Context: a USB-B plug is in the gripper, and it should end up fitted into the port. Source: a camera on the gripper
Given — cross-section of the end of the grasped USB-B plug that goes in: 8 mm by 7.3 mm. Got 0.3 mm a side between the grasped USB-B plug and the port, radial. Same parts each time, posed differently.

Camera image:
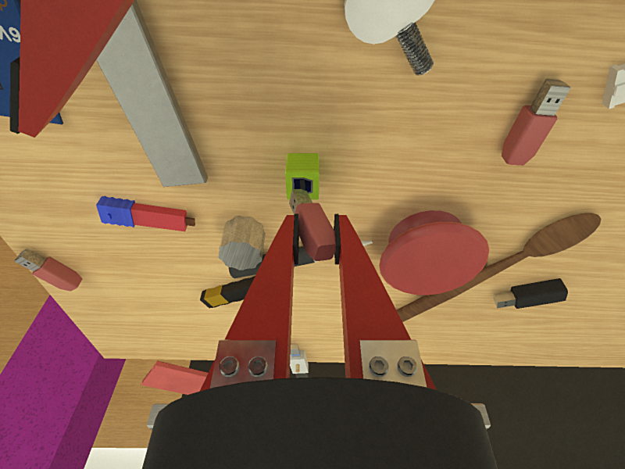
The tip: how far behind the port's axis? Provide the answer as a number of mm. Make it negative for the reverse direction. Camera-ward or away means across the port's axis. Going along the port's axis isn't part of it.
1.0
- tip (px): (297, 195)
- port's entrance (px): (302, 186)

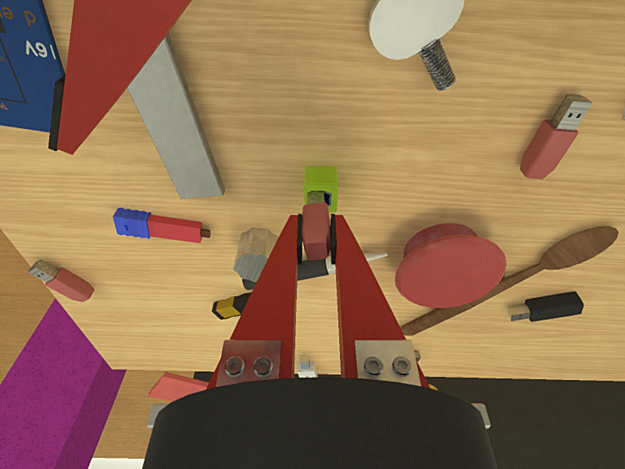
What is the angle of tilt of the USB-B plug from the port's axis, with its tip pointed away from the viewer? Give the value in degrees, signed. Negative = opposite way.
4
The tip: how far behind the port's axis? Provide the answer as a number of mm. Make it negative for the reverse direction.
-1.2
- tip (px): (316, 198)
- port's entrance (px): (320, 199)
